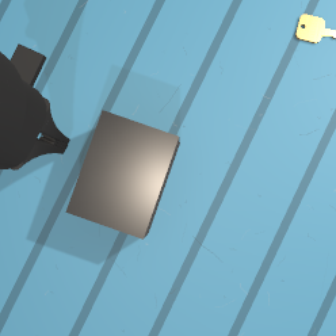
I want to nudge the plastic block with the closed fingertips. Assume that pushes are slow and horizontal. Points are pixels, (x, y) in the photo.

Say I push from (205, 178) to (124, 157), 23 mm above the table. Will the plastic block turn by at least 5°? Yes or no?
Yes
